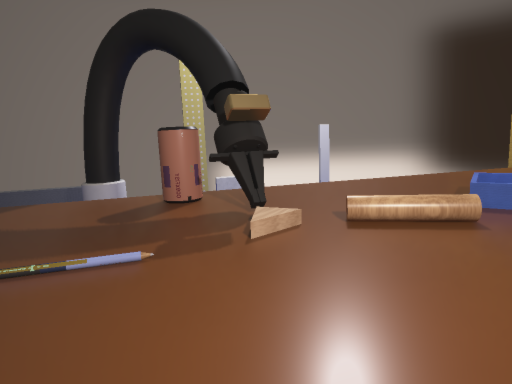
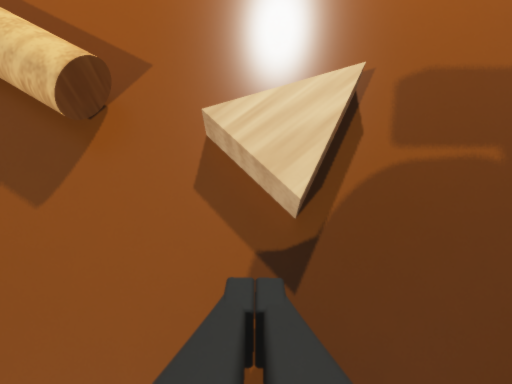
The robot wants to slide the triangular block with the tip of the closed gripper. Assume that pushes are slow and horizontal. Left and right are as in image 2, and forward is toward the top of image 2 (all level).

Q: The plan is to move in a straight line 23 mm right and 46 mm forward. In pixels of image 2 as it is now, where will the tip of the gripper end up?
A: (315, 178)

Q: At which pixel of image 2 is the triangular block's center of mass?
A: (289, 131)

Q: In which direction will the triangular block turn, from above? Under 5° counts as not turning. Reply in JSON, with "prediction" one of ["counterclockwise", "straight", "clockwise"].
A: {"prediction": "counterclockwise"}
